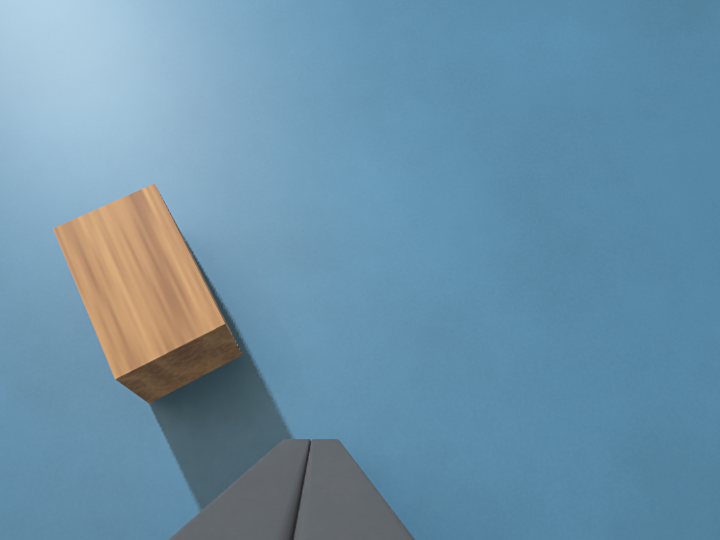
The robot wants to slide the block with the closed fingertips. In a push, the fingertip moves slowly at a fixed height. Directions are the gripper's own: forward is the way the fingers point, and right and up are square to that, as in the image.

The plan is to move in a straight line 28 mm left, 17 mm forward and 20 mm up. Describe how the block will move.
It slides along with almost no turn.

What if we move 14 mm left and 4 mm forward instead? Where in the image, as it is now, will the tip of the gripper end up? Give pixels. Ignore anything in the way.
(253, 437)
